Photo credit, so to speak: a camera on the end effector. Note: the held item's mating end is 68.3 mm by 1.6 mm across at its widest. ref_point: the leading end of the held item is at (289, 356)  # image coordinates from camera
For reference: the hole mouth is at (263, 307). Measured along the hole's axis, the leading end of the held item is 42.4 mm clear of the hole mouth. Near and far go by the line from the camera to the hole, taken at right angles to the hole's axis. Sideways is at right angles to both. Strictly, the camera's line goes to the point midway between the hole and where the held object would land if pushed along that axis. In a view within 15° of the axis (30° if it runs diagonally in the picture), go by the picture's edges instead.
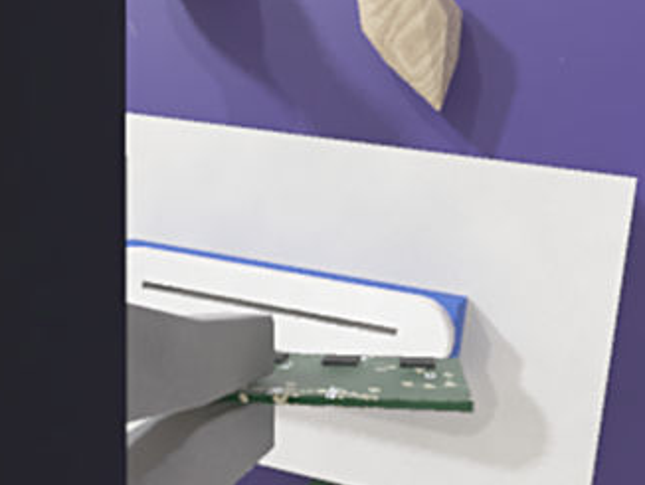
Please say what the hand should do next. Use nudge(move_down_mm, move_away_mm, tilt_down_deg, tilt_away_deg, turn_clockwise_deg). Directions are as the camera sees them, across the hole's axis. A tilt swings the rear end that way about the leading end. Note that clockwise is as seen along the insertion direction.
nudge(-12.3, 15.3, -1, 8, 9)

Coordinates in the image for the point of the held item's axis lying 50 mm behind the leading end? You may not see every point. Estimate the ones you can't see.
(245, 388)

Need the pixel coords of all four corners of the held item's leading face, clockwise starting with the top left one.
(136, 347), (451, 357), (451, 365), (136, 355)

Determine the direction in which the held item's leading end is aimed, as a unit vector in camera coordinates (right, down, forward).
[0.19, 0.07, 0.98]

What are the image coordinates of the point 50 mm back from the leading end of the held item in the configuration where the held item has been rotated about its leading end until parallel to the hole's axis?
(204, 397)

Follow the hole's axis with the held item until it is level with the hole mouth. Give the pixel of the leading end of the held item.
(335, 334)
